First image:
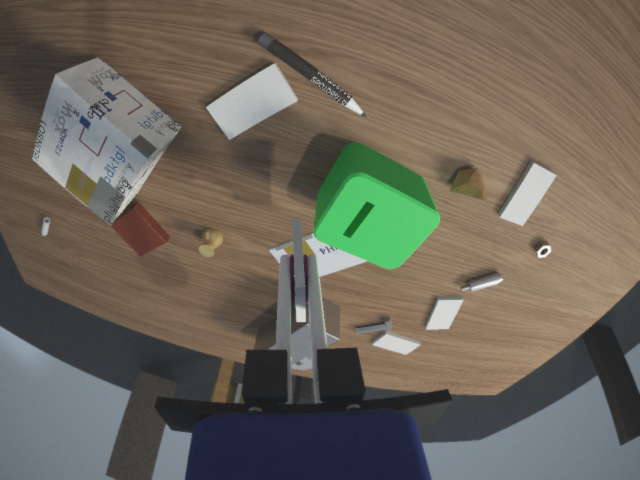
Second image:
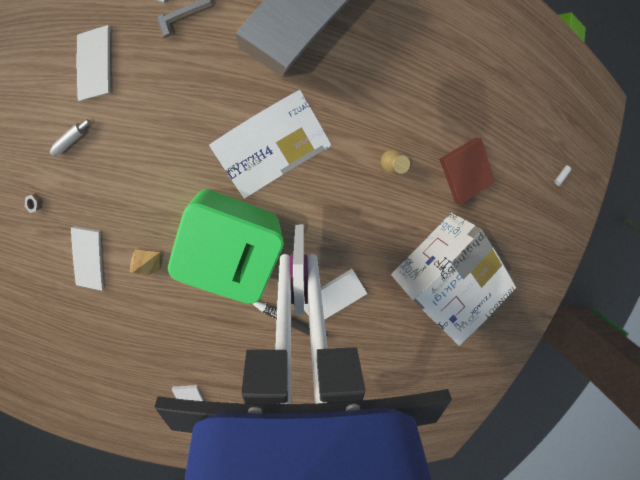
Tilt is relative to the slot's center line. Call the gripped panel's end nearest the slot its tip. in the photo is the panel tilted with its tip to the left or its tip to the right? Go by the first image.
left

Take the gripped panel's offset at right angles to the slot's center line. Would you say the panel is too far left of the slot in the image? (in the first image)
Yes

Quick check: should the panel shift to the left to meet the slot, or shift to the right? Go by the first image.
It should shift to the right.

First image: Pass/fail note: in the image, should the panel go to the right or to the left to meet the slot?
To the right

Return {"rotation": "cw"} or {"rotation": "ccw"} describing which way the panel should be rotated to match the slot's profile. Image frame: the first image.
{"rotation": "cw"}

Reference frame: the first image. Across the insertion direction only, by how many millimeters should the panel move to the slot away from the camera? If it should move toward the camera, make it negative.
-13.5 mm

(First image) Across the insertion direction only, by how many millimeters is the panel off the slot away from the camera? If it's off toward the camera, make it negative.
+13.5 mm
